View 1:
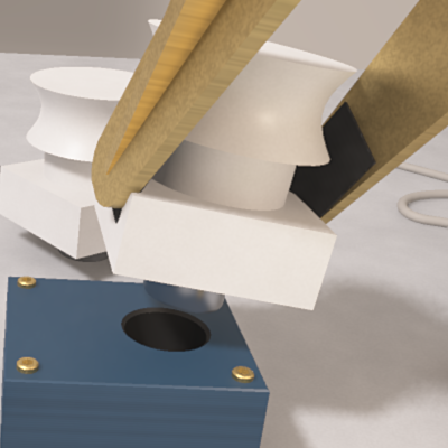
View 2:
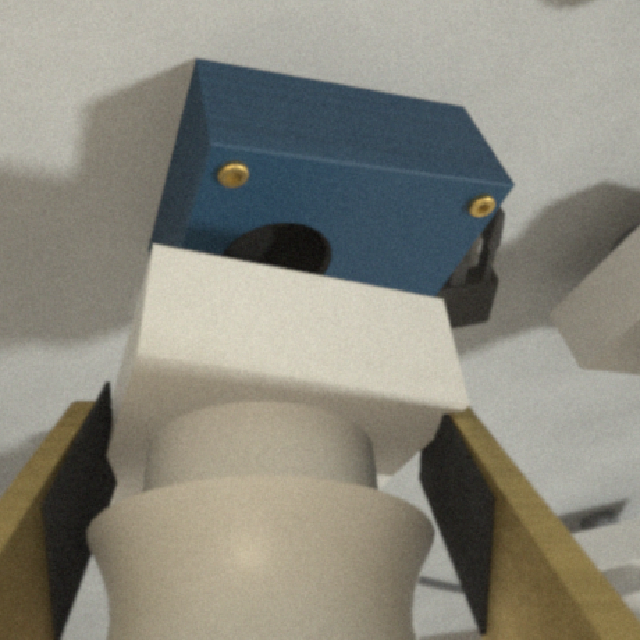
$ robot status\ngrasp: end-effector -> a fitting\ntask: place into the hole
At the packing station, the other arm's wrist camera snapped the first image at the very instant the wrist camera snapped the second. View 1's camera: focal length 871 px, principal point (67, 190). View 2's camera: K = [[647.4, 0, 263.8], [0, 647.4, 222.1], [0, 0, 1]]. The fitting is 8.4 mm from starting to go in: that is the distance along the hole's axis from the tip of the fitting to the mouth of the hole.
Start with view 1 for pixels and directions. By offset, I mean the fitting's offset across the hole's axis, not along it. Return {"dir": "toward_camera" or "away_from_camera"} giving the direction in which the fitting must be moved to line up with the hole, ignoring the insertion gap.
{"dir": "toward_camera"}
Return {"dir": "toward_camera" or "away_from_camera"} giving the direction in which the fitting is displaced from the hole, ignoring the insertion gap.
{"dir": "away_from_camera"}
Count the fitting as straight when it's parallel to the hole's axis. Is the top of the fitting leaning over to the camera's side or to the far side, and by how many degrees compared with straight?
To the far side, 5.0 degrees.
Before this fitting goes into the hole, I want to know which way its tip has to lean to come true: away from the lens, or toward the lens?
Away from the lens
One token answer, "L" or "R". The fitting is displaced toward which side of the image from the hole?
R
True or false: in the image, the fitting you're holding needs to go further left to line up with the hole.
True
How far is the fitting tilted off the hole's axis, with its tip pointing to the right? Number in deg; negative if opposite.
-7.1
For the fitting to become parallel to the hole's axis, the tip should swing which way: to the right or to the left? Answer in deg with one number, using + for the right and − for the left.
+7.1
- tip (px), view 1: (181, 295)
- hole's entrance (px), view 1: (165, 328)
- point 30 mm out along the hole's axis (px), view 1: (179, 225)
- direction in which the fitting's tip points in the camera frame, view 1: [-0.21, 0.94, 0.27]
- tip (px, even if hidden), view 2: (259, 303)
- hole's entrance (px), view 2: (275, 263)
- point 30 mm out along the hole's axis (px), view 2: (304, 388)
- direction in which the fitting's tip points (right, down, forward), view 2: [-0.01, -0.72, 0.70]
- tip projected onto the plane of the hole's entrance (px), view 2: (253, 272)
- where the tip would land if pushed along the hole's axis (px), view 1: (178, 323)
